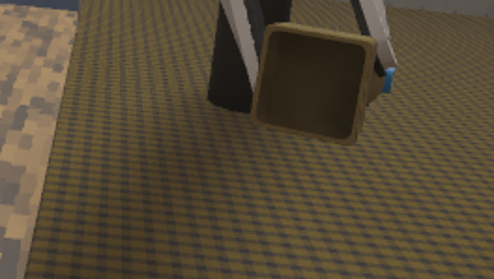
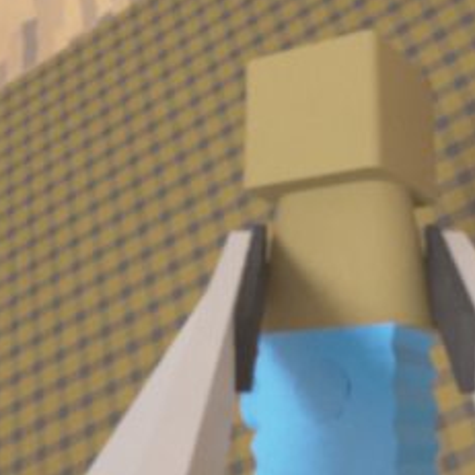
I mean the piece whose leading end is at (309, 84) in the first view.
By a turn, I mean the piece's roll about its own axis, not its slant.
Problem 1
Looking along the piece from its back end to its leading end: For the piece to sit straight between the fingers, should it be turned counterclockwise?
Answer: no
